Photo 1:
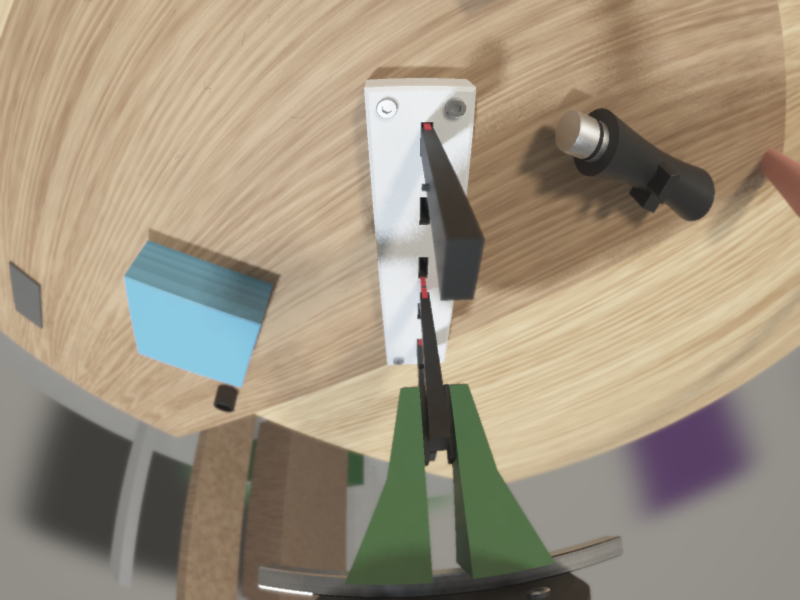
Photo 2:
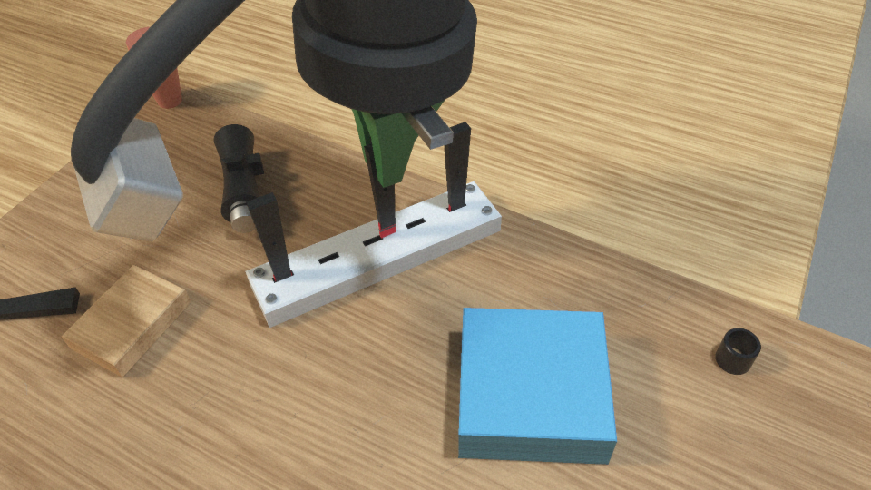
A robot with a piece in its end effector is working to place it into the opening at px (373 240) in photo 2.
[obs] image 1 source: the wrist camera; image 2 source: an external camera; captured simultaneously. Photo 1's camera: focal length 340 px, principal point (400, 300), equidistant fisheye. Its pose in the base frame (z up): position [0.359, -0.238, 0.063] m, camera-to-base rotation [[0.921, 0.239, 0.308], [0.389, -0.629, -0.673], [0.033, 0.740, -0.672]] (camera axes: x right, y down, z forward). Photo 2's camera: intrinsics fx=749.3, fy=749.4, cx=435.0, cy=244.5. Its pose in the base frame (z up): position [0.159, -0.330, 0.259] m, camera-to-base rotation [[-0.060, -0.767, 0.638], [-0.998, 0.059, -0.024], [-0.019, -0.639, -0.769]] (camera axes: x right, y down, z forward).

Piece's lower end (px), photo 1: (422, 284)
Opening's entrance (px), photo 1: (423, 267)
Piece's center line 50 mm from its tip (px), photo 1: (435, 411)
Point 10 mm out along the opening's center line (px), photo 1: (425, 288)
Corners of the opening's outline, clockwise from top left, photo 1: (419, 258), (427, 257), (426, 277), (419, 277)
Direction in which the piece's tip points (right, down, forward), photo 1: [-0.03, -0.74, 0.67]
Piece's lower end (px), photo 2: (388, 234)
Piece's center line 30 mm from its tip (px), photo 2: (383, 192)
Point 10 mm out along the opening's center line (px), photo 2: (371, 227)
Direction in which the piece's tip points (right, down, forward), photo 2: [0.02, 0.64, 0.77]
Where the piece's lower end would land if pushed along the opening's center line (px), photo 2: (388, 234)
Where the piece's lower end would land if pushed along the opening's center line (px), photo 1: (422, 284)
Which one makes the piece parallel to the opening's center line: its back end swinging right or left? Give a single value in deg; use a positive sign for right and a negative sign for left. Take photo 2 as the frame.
0.0
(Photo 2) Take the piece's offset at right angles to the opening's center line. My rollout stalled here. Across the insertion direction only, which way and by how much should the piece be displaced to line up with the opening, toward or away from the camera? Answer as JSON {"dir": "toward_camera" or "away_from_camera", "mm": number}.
{"dir": "toward_camera", "mm": 3}
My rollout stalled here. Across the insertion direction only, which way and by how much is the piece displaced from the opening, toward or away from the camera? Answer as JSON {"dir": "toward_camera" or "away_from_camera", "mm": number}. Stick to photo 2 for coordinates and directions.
{"dir": "away_from_camera", "mm": 3}
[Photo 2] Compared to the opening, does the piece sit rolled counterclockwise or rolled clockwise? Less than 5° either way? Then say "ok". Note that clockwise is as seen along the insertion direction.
ok
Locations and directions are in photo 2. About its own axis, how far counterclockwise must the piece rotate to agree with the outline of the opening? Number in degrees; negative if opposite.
-1.0
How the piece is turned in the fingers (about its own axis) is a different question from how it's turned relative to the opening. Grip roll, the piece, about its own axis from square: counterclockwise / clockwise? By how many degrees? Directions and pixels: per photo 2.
0.0°
